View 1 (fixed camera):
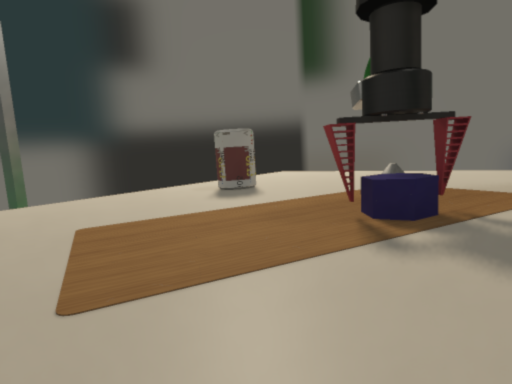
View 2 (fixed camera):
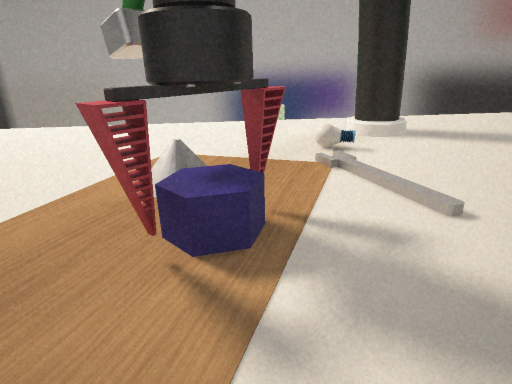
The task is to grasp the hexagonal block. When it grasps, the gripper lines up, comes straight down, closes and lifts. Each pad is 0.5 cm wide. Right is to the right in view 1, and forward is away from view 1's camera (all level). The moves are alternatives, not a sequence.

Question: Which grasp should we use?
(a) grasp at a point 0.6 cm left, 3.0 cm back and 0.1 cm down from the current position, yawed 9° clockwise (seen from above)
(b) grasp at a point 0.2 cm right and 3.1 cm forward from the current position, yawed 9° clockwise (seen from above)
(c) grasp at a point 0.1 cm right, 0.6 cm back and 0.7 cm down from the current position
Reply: (c)

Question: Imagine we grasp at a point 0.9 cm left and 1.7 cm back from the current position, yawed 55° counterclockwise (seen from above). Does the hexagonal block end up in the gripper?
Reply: No

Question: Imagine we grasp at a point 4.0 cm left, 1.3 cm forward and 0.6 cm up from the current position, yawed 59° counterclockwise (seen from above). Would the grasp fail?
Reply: Yes
